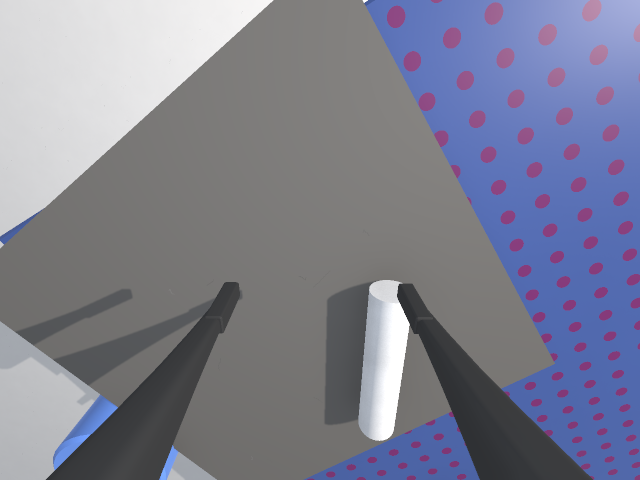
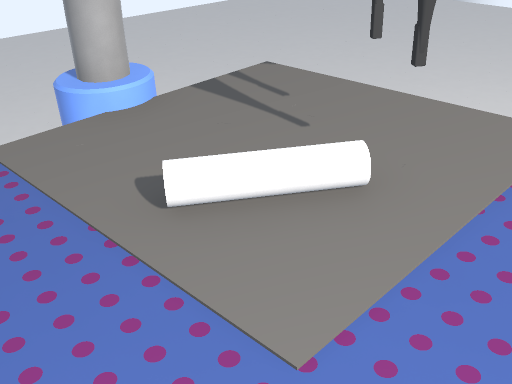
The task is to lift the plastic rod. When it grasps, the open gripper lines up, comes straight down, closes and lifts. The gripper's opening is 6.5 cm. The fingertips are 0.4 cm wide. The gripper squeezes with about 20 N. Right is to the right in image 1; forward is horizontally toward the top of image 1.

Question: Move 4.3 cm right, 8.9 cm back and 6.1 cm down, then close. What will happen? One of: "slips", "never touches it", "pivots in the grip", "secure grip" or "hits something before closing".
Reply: secure grip

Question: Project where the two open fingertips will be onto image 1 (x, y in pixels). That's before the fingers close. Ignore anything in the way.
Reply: (332, 352) and (422, 352)

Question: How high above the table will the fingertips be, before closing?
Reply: 0.7 cm
